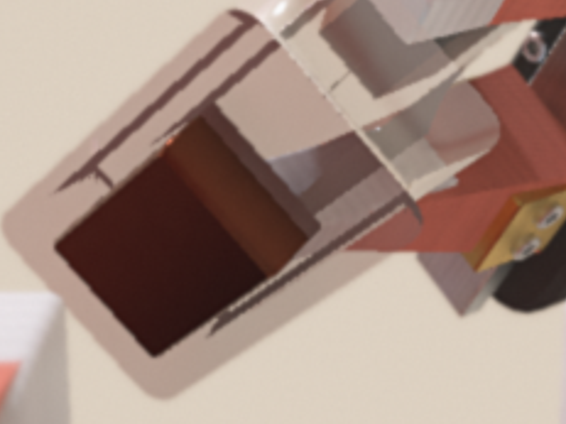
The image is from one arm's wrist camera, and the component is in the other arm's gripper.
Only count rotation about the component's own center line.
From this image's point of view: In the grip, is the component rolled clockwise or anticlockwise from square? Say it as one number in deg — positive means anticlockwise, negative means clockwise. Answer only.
-18
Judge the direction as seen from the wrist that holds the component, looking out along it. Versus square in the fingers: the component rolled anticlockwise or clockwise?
anticlockwise
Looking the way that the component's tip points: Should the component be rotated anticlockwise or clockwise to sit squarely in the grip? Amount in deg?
18° clockwise
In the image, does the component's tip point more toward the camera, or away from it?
toward
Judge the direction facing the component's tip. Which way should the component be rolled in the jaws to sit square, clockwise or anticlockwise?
anticlockwise
